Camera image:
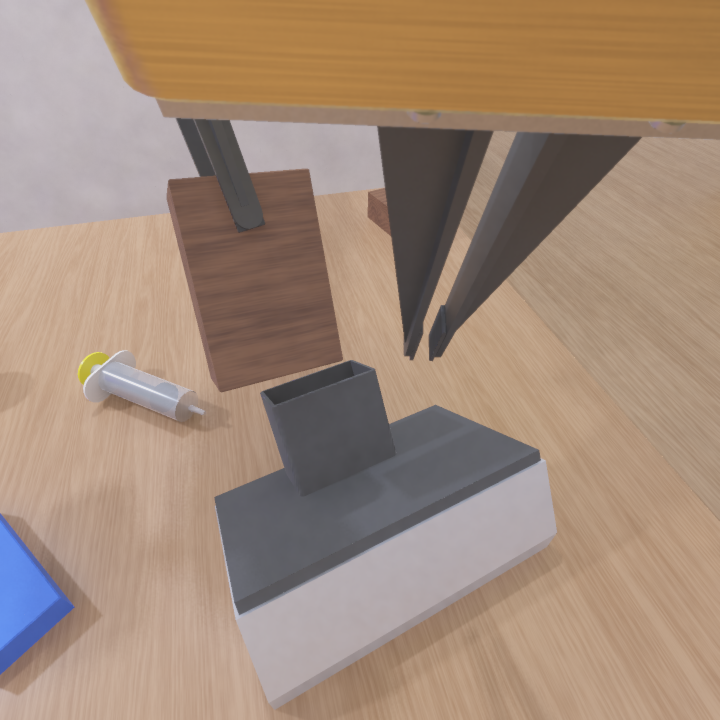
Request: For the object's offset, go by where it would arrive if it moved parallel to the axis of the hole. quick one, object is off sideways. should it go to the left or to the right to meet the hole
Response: to the right
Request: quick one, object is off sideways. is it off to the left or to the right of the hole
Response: to the left
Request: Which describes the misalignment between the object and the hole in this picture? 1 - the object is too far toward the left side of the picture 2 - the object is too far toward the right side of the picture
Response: 1
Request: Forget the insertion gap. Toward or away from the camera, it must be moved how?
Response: Away from the camera
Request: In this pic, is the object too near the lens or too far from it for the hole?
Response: Too near
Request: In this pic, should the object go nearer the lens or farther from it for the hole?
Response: Farther
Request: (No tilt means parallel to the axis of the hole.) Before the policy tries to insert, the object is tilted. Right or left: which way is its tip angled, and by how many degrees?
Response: Left, 5 degrees
